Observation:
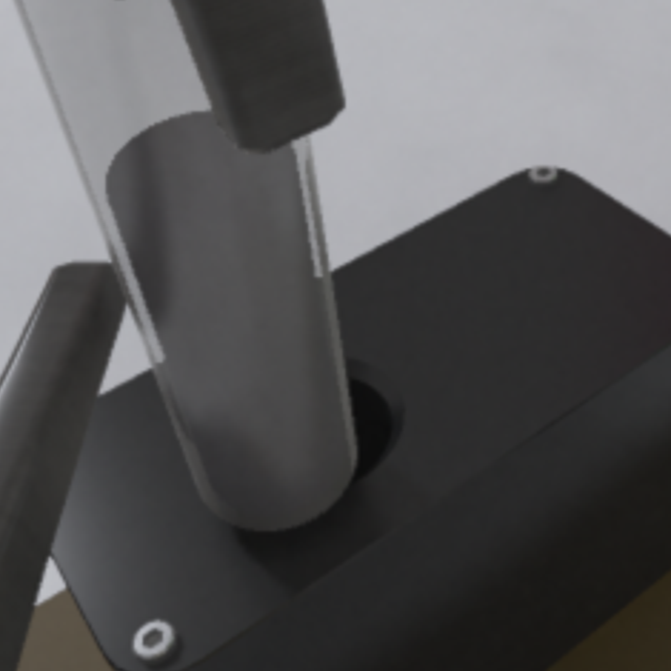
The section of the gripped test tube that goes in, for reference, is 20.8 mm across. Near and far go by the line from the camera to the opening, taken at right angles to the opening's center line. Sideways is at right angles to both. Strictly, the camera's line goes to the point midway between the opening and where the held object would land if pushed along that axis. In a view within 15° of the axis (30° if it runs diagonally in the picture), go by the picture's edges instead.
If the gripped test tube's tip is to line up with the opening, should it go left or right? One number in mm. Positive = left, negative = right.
-6.1
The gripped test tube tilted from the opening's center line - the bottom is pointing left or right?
Left
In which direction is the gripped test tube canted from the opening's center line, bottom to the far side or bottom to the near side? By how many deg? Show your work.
If it were straight, the gripped test tube would be seen about 42° from end-on
It's seen about 32° from end-on
Its rear end leans 42 - 32 = 10° to the near side, so its bottom points to the far side
Answer: 10° to the far side
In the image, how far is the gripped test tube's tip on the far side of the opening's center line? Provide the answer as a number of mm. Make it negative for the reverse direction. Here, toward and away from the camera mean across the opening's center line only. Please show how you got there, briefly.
Bottom at (277, 461), opening at (313, 423)
Gap along the axis ≈ 3.6 mm
Pushed straight in, it lands at (283, 479)
Its miss has a component of 42.1 px to the near side
Scale that way ≈ 5.49 px/mm
Offset = 42.1 / 5.49 = 7.7 mm
Answer: -7.7
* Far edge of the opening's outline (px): (295, 372)
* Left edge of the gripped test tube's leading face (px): (206, 485)
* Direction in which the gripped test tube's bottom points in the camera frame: [-0.03, 0.66, 0.75]
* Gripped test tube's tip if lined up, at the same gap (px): (307, 406)
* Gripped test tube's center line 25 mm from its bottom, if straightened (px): (228, 325)
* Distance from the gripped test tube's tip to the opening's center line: 9.8 mm
